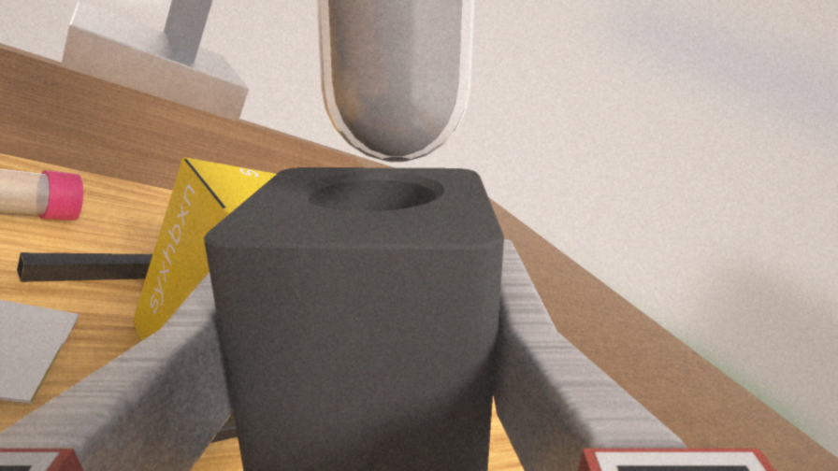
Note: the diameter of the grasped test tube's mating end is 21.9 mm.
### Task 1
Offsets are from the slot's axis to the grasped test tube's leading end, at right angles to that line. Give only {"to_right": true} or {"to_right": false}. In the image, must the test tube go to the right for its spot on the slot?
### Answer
{"to_right": false}

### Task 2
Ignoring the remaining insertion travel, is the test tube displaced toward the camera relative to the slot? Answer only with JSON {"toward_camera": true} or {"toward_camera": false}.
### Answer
{"toward_camera": true}

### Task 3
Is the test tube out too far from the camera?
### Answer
No
